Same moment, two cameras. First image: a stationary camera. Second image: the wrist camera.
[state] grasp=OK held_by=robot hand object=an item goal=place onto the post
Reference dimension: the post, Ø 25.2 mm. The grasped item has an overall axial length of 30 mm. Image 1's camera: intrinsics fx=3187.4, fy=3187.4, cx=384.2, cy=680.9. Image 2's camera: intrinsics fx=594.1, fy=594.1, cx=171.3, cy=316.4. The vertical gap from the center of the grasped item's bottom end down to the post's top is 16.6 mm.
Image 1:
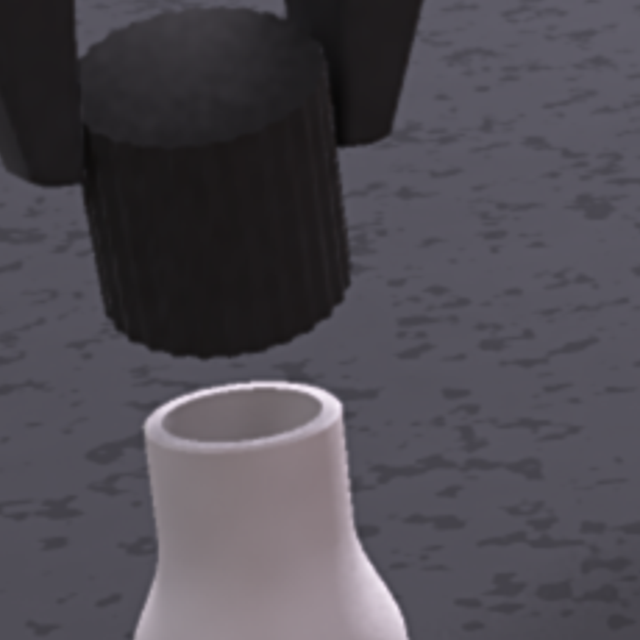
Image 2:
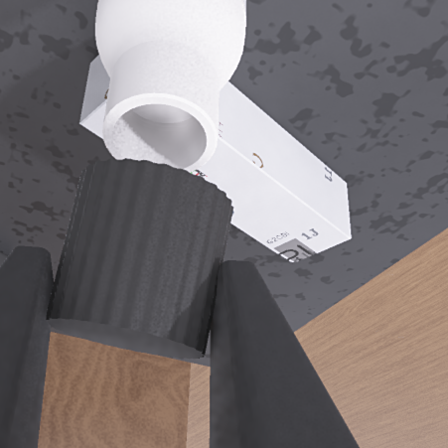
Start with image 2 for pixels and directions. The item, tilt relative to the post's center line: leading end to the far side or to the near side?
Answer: near side
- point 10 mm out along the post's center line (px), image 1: (233, 339)
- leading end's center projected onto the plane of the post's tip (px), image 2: (162, 134)
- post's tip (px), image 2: (159, 140)
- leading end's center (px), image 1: (227, 284)
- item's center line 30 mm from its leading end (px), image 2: (125, 339)
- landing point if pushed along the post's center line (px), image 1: (241, 409)
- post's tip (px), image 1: (242, 414)
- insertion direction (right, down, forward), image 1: [0.09, 0.91, 0.41]
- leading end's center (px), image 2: (157, 195)
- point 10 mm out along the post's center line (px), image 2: (156, 176)
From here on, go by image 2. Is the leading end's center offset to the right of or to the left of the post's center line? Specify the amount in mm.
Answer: right, 1 mm
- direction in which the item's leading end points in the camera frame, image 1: [0.10, 0.74, 0.67]
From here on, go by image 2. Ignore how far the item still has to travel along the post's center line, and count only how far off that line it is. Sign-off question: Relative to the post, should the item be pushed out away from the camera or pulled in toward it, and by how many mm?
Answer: Out away from the camera, 2 mm
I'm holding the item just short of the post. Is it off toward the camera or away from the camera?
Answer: It's off toward the camera.
